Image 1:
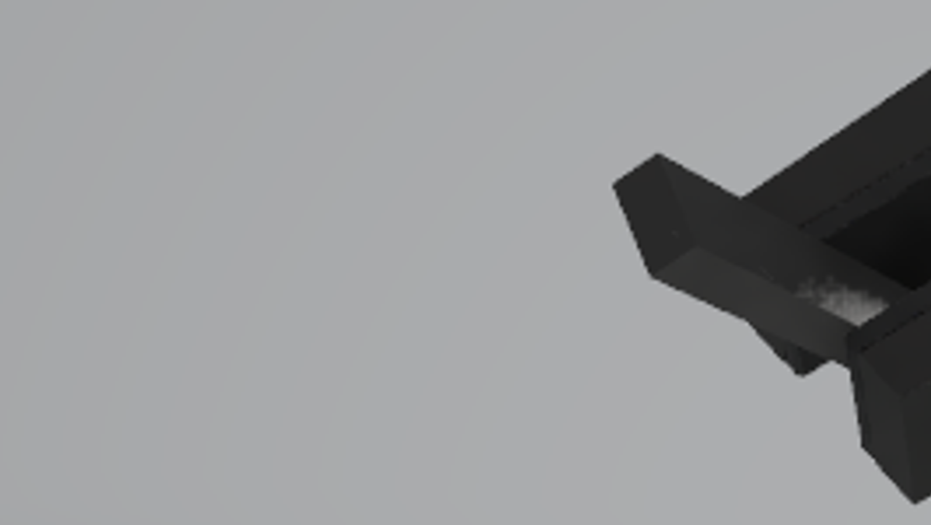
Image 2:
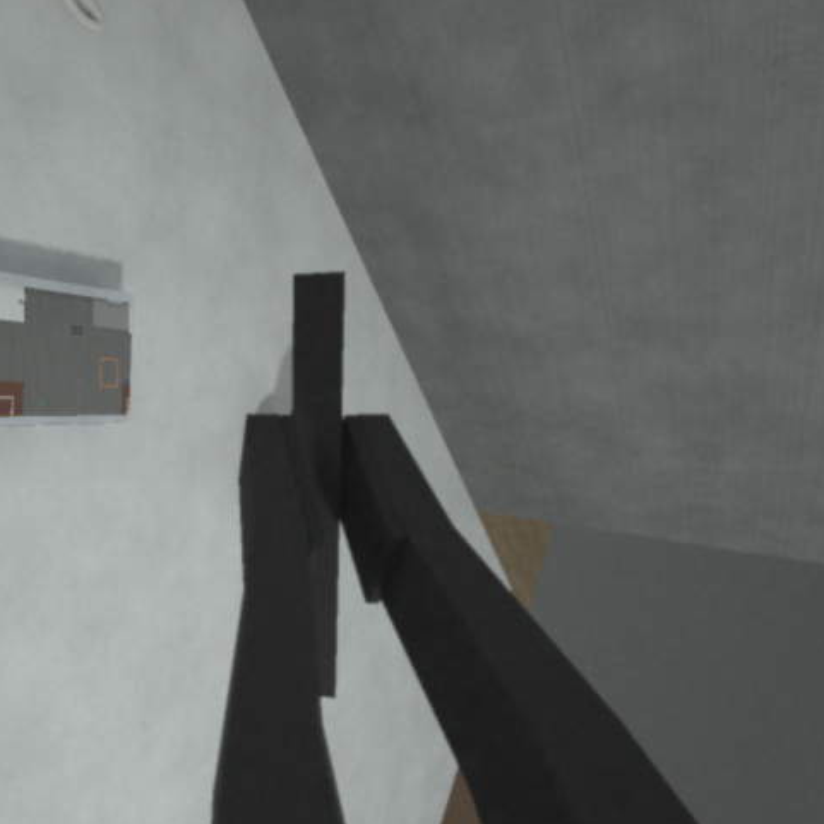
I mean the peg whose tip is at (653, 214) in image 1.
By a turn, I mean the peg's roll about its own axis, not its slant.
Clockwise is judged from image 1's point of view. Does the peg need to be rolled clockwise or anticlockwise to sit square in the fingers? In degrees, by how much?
anticlockwise, 18°
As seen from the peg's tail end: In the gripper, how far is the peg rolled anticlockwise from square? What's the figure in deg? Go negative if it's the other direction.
18
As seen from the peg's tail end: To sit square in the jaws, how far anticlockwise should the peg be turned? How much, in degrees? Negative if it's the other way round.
-18
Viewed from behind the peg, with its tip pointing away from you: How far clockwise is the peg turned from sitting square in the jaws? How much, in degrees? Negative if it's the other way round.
-18
